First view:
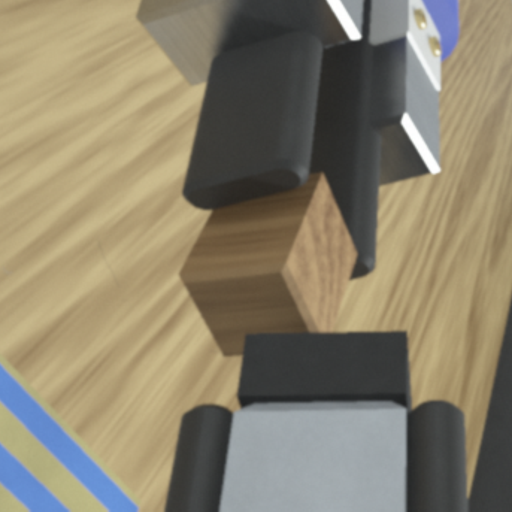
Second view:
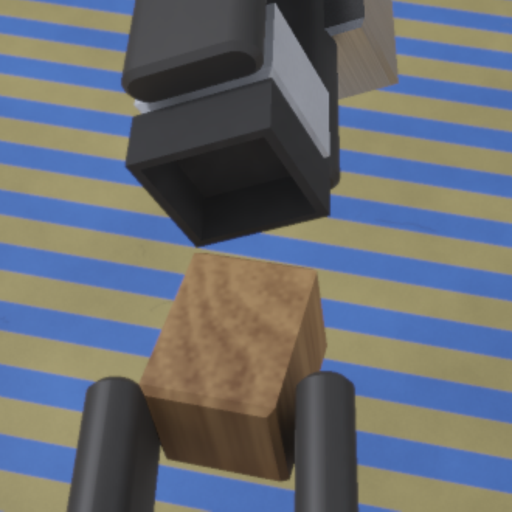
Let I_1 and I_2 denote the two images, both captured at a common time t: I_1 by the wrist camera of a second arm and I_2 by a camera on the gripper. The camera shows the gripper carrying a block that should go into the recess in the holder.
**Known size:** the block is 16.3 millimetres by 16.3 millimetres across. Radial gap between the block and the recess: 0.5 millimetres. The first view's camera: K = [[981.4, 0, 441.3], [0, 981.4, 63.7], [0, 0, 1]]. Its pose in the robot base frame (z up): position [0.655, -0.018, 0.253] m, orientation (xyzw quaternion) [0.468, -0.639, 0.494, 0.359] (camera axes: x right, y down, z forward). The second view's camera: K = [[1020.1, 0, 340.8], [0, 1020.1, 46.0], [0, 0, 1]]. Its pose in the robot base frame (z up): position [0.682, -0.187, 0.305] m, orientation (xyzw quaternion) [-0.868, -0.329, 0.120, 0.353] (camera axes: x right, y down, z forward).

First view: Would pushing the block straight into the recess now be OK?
No. Tilt the block's tail end 11.1° left and 10.2° towards the camera, pivoting on its leading end. Twist it 16.4° counterclockwise, as seen from its tail end. Move the block 11.6 mm right and 2.2 mm towards the camera. Then push it straight in.
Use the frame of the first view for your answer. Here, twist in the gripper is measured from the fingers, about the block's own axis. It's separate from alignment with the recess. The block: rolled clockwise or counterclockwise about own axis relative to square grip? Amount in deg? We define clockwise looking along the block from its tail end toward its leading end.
3.2° counterclockwise
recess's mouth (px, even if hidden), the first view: (333, 372)
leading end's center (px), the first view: (251, 316)
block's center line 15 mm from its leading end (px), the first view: (282, 241)
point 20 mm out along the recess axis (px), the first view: (342, 245)
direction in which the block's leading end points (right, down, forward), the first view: [-0.15, 0.53, -0.83]
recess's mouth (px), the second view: (230, 191)
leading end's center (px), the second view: (264, 295)
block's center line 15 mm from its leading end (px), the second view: (229, 396)
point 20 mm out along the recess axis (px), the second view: (221, 331)
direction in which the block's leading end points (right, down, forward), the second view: [0.23, -0.64, 0.73]
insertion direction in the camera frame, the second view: [-0.02, -0.71, 0.70]
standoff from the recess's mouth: 8.7 mm
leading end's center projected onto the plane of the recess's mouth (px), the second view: (266, 239)
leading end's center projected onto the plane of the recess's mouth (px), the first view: (243, 374)
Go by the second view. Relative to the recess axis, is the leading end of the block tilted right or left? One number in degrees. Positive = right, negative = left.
+14.8
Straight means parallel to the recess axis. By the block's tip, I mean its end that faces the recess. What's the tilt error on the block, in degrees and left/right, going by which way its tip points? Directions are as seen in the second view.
14.8° right
